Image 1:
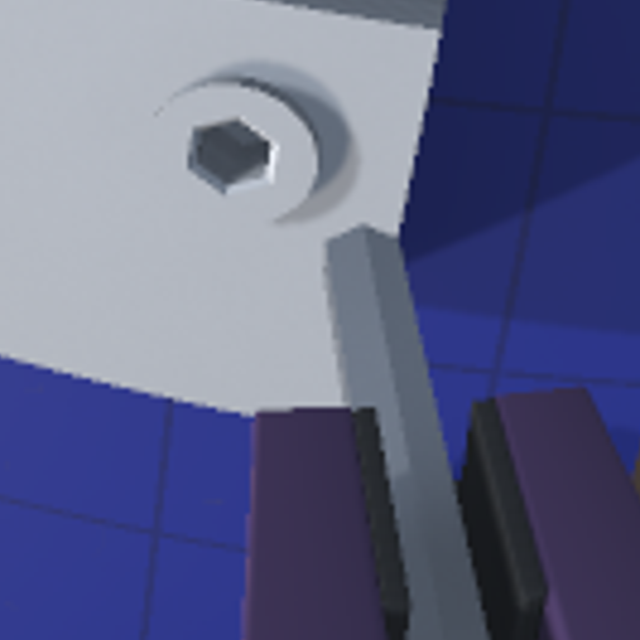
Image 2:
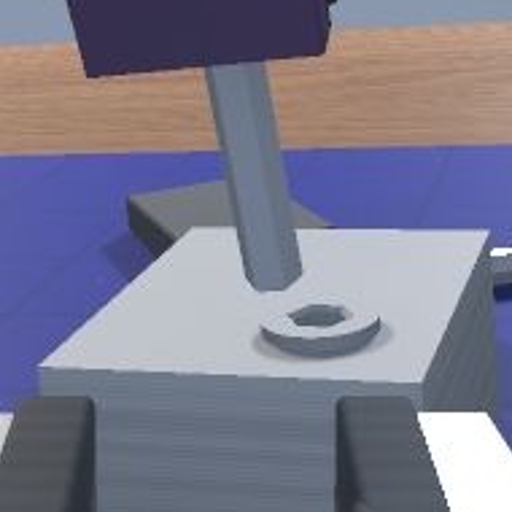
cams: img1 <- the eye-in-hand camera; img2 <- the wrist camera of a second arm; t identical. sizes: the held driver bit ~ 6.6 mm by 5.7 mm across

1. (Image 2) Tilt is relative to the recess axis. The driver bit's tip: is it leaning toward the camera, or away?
away
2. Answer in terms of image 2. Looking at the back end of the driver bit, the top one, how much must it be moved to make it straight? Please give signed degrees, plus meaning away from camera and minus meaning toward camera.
+13°
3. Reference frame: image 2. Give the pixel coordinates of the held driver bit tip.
(274, 279)
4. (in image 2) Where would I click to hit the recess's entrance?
(319, 315)
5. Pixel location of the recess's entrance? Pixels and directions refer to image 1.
(232, 156)
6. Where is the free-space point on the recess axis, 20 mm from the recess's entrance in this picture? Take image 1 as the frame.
(177, 287)
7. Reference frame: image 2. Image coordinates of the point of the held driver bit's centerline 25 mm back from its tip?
(236, 75)
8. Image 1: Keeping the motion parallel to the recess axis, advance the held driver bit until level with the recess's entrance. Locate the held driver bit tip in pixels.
(373, 196)
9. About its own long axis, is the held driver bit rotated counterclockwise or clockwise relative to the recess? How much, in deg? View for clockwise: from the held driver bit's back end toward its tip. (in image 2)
counterclockwise, 7 degrees
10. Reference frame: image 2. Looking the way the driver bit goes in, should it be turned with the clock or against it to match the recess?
With it
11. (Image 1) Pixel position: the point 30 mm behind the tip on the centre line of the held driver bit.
(409, 514)
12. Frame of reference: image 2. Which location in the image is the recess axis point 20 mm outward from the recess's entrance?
(306, 153)
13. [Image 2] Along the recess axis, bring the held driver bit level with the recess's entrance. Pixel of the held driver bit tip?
(281, 353)
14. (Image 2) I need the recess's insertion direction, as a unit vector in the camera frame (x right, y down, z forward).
[0.09, 0.98, 0.16]
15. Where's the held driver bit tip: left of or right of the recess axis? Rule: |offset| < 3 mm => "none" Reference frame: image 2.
left
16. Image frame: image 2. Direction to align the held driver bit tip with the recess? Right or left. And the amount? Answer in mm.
right, 5 mm
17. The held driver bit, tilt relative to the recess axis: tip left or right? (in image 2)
right
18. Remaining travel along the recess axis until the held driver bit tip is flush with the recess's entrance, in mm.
9 mm
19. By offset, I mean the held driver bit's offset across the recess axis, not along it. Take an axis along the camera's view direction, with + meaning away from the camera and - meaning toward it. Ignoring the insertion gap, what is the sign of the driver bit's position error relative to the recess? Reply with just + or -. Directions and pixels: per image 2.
-
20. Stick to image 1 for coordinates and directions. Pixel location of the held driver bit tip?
(359, 252)
